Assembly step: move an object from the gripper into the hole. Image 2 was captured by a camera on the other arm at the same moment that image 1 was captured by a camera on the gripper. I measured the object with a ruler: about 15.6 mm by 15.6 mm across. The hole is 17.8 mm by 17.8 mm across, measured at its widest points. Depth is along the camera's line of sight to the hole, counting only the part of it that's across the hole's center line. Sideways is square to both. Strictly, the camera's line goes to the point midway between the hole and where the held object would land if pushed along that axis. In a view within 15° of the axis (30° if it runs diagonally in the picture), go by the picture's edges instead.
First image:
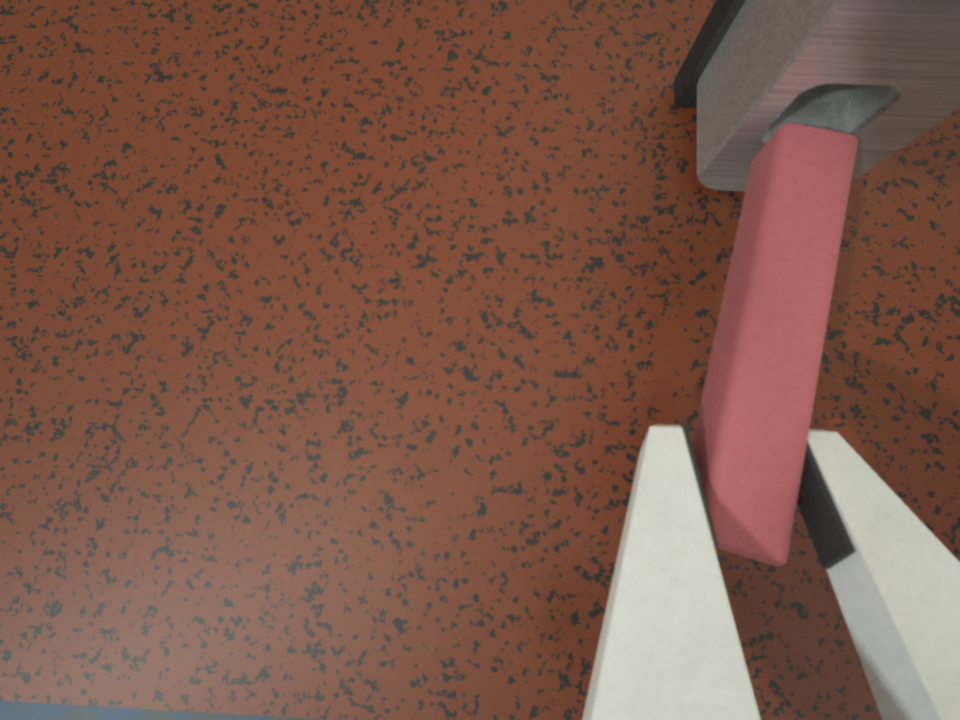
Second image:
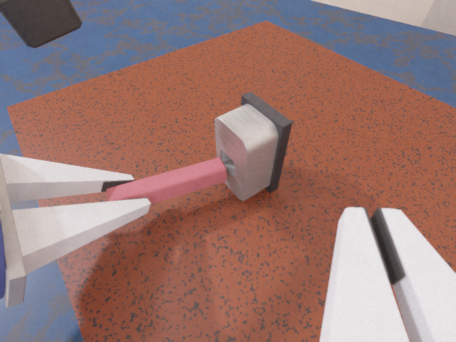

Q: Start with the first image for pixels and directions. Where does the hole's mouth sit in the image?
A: [825, 118]
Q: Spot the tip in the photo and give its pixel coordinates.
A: [801, 149]
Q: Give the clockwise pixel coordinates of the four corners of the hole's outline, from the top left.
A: [810, 85], [906, 89], [838, 145], [758, 142]
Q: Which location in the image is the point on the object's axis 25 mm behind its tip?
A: [781, 251]
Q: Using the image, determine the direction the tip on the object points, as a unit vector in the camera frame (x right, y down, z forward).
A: [0.28, -0.94, 0.17]
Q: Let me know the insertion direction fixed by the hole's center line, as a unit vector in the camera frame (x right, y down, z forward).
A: [0.06, -0.99, 0.14]
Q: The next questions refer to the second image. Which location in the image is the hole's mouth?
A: [227, 163]
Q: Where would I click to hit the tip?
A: [223, 169]
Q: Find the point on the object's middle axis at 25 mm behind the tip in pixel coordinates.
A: [193, 178]
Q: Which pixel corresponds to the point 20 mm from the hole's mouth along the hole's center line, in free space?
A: [205, 174]
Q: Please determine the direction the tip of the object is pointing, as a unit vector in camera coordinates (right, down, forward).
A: [0.92, -0.27, 0.27]
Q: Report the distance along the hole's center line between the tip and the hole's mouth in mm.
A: 3.1 mm
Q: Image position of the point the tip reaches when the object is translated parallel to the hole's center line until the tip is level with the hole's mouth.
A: [226, 167]
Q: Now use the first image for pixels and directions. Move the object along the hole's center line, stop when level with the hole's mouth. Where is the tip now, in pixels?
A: [801, 135]
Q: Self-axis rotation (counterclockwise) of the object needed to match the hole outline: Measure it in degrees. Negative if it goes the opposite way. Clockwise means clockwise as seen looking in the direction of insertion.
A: -3.0
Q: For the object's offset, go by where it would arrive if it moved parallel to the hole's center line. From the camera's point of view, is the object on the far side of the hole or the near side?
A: The far side
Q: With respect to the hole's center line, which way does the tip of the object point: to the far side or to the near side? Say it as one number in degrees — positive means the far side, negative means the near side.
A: 9.3
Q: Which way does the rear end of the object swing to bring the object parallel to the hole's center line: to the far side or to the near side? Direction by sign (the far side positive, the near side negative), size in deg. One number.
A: 9.3
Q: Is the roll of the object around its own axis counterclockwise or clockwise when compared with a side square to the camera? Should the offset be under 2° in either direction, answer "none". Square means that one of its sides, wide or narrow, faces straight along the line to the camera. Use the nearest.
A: Clockwise
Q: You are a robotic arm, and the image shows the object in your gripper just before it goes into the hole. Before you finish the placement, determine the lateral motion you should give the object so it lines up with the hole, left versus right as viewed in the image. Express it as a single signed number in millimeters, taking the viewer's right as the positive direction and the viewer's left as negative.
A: +4.4 mm
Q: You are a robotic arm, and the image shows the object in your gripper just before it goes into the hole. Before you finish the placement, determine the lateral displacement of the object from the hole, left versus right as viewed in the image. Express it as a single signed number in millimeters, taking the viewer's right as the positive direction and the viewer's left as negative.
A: -4.4 mm
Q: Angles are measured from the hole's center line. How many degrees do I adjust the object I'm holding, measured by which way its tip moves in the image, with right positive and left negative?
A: -9.2°
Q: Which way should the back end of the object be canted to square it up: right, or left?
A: It should be canted right.
